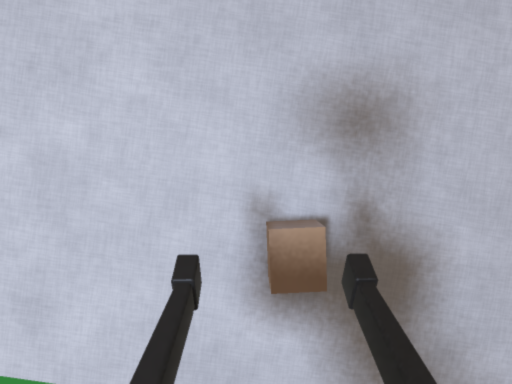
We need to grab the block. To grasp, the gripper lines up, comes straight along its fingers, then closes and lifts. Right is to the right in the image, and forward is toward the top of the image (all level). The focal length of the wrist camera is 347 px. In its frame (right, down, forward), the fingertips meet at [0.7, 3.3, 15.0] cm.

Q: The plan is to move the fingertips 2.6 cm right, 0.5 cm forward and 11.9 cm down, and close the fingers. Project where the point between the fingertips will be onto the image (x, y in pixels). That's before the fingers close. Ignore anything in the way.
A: [296, 218]

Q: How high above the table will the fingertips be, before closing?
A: 2.9 cm

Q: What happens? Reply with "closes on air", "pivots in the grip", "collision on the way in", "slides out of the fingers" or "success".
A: success

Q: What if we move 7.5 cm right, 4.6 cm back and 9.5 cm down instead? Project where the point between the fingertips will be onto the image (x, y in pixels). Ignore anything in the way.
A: [367, 294]

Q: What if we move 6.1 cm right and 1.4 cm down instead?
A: [398, 259]

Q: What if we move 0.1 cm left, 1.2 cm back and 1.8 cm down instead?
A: [267, 282]

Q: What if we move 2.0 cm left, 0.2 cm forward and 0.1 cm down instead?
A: [226, 263]

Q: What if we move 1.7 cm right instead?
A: [311, 268]

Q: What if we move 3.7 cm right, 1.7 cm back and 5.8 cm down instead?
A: [327, 269]

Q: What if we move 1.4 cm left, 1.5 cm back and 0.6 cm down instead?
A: [240, 297]

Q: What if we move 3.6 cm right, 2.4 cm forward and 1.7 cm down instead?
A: [344, 209]
